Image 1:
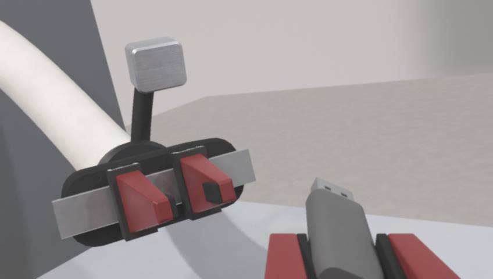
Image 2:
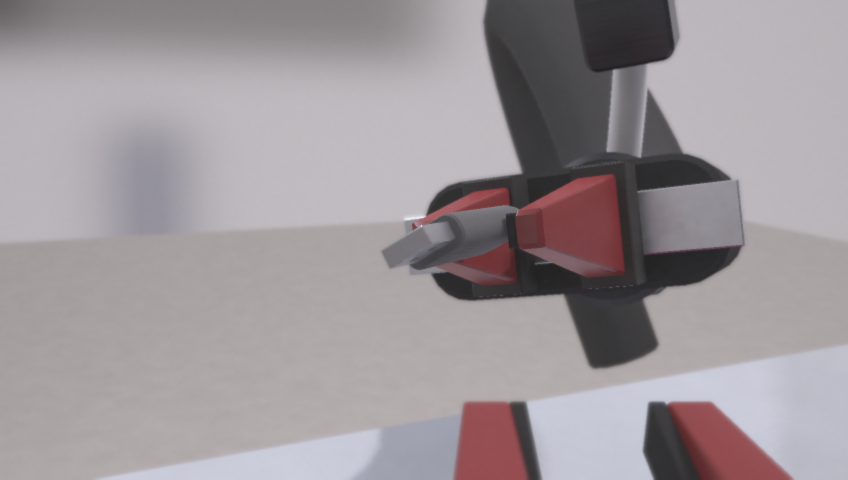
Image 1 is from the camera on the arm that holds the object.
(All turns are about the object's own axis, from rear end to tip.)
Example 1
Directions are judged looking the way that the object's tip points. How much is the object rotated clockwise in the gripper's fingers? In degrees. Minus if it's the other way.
23
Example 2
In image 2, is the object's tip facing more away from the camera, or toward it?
Toward
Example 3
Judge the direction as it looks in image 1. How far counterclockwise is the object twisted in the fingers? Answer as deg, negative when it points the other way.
-23
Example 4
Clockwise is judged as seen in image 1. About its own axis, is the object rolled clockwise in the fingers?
Yes
